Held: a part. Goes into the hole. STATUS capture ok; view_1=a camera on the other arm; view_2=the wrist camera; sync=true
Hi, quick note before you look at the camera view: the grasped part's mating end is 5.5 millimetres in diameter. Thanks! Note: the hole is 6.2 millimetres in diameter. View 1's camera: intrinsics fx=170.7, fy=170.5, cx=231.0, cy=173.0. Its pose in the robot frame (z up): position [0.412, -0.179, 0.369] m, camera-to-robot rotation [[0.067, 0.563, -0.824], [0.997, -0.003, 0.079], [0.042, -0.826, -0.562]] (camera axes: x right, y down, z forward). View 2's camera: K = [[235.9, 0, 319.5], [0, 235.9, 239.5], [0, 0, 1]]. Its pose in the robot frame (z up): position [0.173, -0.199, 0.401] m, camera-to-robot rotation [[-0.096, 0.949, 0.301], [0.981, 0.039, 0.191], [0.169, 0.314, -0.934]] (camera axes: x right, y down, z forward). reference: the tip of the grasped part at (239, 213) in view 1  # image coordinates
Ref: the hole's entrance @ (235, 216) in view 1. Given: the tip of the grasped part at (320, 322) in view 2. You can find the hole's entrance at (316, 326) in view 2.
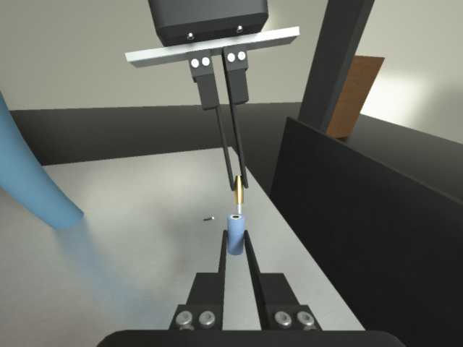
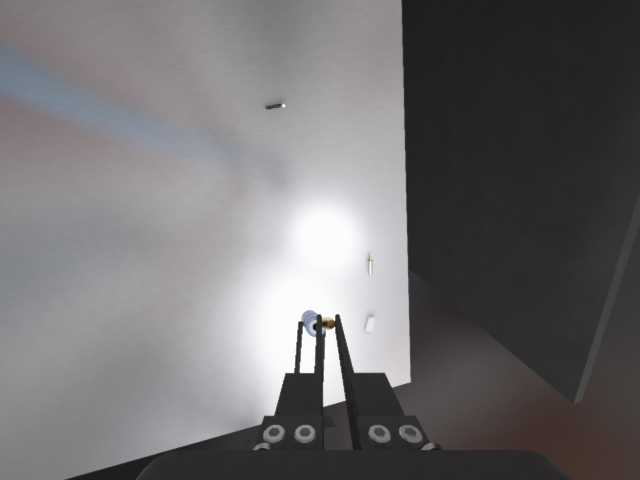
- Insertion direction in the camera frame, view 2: [-0.19, 0.13, 0.97]
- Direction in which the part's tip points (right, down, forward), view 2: [-0.18, 0.30, 0.94]
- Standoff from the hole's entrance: 1.5 mm
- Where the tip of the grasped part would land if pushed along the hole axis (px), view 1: (239, 215)
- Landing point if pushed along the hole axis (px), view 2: (320, 322)
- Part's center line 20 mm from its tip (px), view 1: (238, 193)
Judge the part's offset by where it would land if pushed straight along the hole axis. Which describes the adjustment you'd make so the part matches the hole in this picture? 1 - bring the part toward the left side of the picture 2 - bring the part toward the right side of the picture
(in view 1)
1
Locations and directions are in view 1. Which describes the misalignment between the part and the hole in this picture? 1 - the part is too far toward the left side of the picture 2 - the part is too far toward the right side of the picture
2
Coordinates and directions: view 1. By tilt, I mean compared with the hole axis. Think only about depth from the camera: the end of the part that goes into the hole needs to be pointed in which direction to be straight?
Away from the camera
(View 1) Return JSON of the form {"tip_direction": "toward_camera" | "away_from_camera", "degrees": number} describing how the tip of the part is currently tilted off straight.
{"tip_direction": "toward_camera", "degrees": 10}
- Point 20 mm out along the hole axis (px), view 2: (320, 333)
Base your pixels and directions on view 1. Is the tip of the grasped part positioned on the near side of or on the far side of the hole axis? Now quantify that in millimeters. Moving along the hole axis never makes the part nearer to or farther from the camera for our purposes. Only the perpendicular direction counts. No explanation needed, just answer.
Far side, 4.1 mm
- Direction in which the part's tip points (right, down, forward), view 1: [0.01, 1.00, -0.02]
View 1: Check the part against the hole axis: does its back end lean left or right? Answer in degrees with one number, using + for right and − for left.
-2
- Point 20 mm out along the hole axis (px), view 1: (236, 196)
